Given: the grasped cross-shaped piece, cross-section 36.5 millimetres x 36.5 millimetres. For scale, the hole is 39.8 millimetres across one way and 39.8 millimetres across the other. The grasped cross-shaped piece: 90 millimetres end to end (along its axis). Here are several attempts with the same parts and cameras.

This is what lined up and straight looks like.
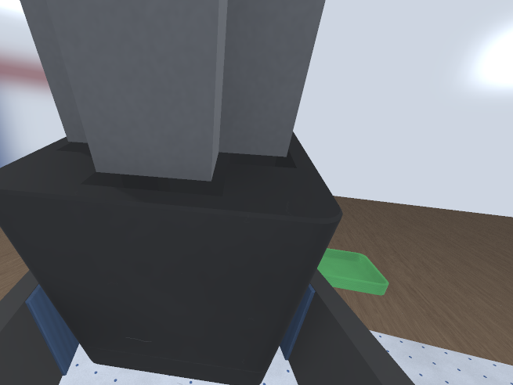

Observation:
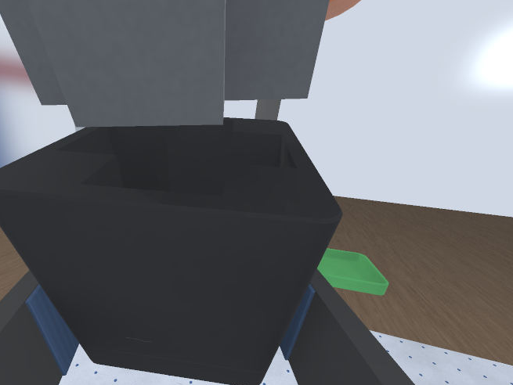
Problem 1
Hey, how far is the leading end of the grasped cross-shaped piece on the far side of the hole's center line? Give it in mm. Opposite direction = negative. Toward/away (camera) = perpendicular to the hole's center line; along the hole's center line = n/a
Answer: -2.5
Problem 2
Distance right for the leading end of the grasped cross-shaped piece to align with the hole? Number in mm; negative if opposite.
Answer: 0.5
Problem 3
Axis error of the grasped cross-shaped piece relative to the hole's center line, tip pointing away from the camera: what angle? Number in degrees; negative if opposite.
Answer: 2
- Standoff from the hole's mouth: 8.5 mm
